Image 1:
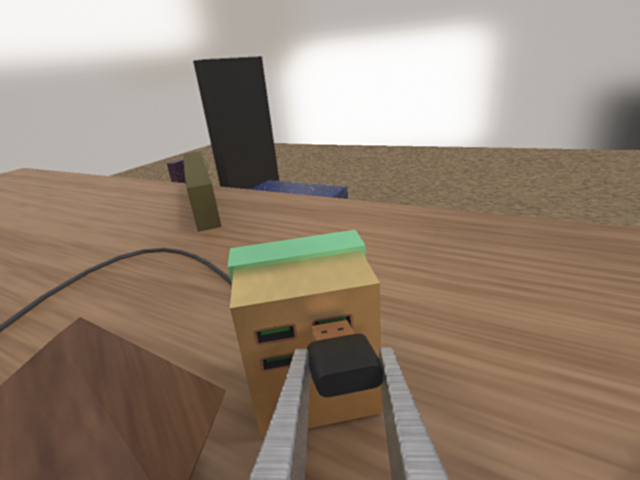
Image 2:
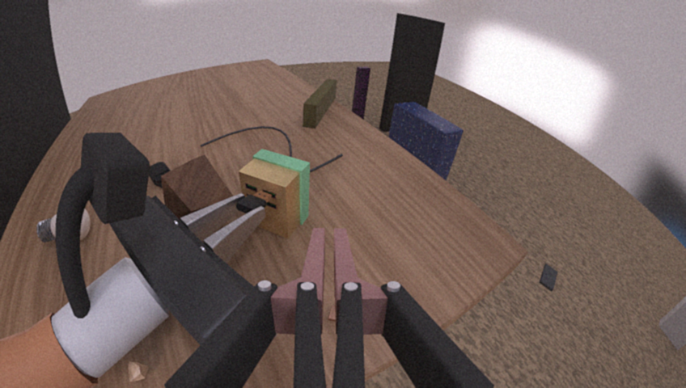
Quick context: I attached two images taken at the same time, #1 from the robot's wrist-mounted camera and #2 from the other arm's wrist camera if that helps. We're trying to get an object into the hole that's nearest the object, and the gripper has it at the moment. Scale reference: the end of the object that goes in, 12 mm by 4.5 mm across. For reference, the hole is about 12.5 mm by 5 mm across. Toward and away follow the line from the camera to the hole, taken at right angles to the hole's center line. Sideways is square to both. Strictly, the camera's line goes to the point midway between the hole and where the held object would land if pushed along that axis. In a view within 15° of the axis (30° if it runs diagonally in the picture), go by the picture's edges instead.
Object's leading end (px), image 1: (330, 329)
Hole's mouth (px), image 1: (332, 324)
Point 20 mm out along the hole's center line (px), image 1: (346, 366)
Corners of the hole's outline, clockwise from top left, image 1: (314, 321), (350, 315), (351, 326), (315, 333)
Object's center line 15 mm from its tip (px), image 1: (339, 351)
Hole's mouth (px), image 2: (269, 194)
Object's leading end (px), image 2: (265, 194)
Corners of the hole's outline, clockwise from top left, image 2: (263, 189), (275, 194), (275, 198), (263, 194)
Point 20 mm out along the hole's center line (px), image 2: (256, 207)
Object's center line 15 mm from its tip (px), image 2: (255, 201)
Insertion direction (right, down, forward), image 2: [0.38, -0.56, 0.74]
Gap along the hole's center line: 3.4 mm
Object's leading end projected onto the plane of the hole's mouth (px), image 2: (267, 192)
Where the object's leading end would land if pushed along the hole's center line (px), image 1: (328, 322)
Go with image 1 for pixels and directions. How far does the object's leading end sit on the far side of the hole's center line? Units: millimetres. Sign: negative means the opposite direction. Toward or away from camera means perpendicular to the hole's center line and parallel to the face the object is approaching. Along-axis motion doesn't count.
-1.3
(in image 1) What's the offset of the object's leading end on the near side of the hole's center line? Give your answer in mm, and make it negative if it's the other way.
1.3
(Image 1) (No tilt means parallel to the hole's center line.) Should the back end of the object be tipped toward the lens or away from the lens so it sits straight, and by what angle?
Away from the lens, 12°
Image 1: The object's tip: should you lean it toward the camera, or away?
toward
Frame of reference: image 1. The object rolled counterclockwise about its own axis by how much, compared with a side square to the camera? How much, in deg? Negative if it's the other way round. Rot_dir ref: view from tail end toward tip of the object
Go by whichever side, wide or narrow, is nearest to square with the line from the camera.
-13
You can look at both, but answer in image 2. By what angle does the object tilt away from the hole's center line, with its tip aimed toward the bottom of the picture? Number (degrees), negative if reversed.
7
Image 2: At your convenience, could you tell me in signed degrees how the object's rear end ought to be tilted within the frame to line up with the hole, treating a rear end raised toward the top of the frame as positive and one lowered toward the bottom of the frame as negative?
-7°
